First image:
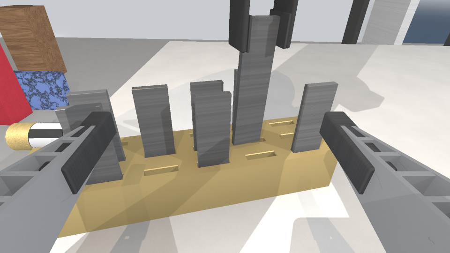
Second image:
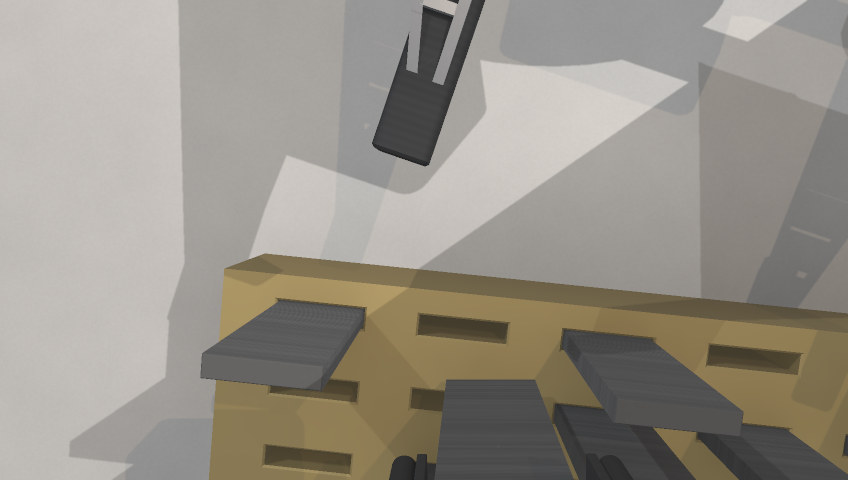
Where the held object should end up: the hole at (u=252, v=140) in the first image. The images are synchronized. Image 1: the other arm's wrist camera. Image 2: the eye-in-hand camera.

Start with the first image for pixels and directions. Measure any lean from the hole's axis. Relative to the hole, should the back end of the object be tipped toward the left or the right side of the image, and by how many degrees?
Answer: Toward the left side, 2.0 degrees
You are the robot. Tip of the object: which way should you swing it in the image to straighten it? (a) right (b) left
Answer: a
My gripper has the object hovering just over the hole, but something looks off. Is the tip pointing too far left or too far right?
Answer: Too far left.
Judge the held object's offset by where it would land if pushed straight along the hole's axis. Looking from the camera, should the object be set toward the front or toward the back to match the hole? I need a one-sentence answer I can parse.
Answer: It should be set toward the back.
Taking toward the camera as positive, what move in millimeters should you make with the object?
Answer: -8 mm
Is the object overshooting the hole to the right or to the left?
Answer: left
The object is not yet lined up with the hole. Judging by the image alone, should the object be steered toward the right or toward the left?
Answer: Toward the right
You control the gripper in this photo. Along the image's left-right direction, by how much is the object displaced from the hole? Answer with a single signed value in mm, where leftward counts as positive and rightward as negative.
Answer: +5 mm
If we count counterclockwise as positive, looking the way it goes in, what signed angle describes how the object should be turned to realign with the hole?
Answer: -6.6°
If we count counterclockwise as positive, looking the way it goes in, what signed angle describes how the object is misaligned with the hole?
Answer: 6.6°
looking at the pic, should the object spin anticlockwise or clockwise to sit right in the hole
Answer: clockwise
